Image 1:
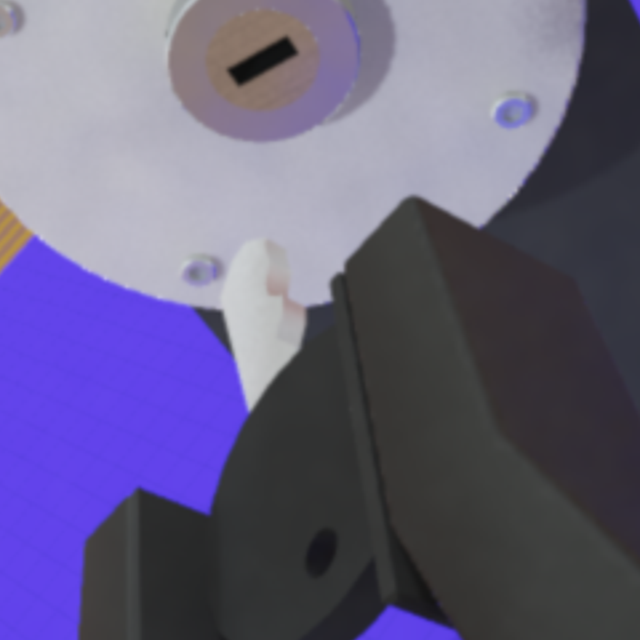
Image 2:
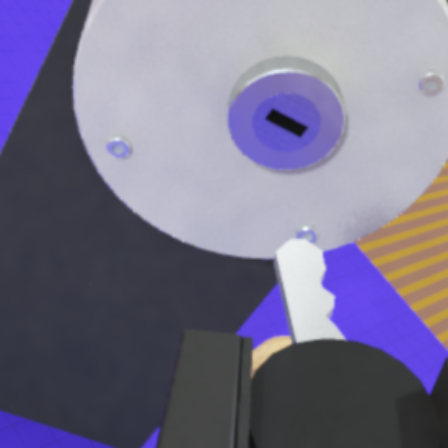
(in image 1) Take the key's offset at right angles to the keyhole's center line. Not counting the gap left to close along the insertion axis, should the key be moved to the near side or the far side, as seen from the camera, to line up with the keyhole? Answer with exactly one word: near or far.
far
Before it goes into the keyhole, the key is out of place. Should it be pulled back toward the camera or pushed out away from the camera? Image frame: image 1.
Pushed out
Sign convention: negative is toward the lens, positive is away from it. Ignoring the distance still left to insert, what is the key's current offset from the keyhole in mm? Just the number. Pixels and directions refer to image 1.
-2
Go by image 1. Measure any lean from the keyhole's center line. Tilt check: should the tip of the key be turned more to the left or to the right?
right
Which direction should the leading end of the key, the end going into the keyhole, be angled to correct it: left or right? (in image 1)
right
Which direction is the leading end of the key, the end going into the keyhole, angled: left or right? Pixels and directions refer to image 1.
left
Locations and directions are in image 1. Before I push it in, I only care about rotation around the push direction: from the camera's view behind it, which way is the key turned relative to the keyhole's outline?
Counterclockwise
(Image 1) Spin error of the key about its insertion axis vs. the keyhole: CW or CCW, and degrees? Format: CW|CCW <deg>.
CCW 24
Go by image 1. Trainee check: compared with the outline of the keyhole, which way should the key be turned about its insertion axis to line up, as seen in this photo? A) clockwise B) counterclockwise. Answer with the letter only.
A
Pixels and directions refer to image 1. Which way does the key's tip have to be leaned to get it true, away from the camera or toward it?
Toward
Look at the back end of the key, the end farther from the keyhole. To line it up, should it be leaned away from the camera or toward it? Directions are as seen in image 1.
Away
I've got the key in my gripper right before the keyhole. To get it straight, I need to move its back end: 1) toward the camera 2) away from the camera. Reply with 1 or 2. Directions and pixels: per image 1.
2
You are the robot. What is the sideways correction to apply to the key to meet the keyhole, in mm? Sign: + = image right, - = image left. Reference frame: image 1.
+3 mm
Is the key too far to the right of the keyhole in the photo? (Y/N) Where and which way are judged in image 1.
N
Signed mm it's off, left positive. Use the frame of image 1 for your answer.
3 mm
